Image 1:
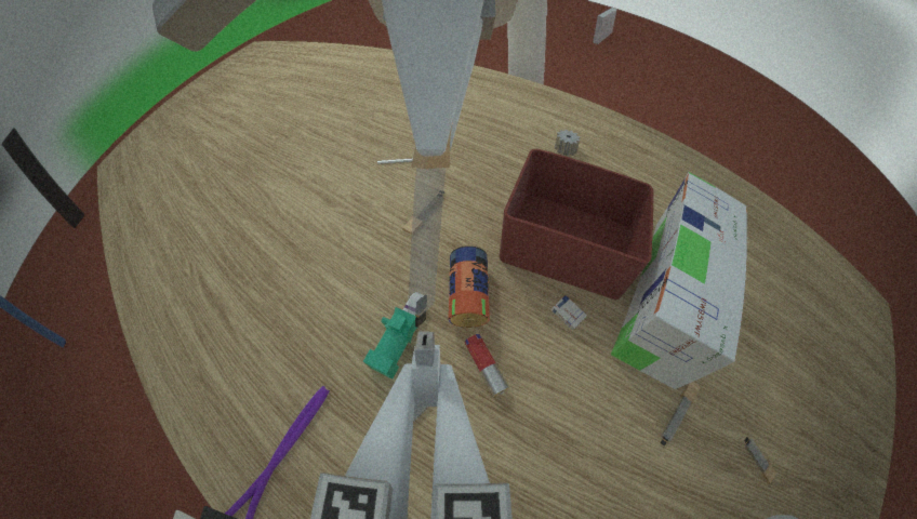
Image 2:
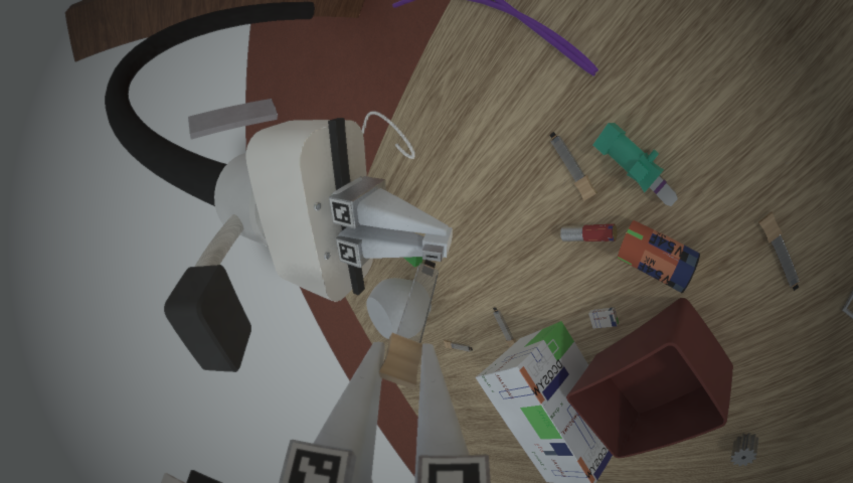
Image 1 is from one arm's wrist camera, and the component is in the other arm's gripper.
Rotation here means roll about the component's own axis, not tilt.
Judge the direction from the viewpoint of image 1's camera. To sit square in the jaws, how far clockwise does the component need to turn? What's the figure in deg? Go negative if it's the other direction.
-21
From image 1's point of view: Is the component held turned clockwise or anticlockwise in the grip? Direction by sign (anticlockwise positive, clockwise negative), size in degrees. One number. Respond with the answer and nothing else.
-21
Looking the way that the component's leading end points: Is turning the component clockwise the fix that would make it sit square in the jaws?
no
